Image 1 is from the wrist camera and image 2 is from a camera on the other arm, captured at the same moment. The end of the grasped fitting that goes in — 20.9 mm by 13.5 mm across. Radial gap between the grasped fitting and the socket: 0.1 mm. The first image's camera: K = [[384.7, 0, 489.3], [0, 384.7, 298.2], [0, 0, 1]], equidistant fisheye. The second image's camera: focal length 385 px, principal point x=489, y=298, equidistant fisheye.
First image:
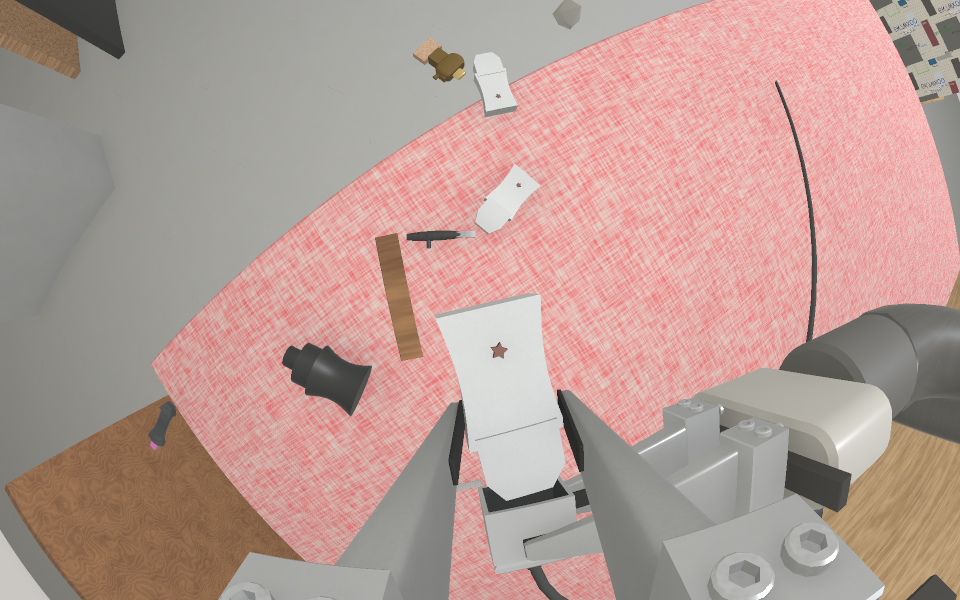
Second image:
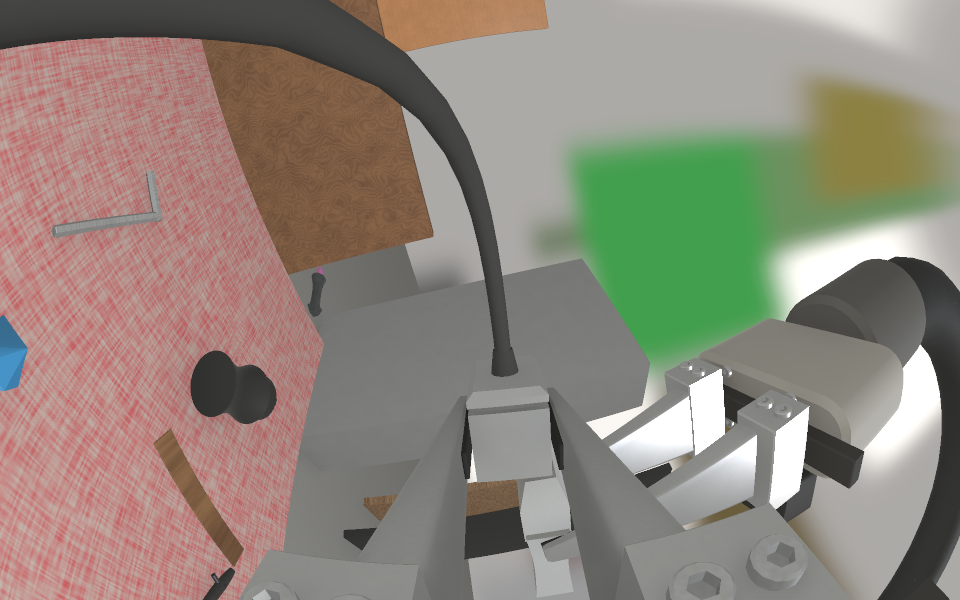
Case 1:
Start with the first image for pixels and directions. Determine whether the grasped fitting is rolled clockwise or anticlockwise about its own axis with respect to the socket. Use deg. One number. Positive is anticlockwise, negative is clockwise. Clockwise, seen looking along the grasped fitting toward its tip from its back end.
0
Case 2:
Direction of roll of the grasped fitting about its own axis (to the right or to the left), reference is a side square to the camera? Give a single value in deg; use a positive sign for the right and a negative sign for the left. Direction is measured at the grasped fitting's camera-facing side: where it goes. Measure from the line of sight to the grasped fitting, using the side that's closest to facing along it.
7
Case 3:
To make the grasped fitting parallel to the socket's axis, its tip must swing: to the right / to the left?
Left
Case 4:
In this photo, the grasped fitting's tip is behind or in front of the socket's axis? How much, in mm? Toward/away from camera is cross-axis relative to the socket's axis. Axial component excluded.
6.7 mm in front
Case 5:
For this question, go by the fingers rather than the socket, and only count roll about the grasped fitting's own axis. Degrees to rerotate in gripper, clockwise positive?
+10°
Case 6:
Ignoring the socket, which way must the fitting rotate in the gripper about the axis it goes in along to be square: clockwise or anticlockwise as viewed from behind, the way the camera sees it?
clockwise
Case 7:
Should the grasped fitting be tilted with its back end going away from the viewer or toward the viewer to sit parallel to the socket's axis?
Away
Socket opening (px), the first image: x=523, y=492
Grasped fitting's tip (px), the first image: x=526, y=486
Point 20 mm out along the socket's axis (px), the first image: x=515, y=431
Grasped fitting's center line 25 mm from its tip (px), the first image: x=508, y=406
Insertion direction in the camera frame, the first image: [0.14, 0.99, -0.01]
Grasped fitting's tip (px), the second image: x=538, y=464
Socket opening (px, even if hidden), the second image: x=512, y=452
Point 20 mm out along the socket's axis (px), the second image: x=517, y=506
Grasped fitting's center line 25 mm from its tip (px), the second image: x=545, y=522
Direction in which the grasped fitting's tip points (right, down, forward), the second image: [-0.16, -0.96, -0.25]
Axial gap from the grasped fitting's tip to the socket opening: 5.3 mm
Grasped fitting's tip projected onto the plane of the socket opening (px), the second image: x=537, y=449
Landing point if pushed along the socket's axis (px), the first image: x=528, y=502
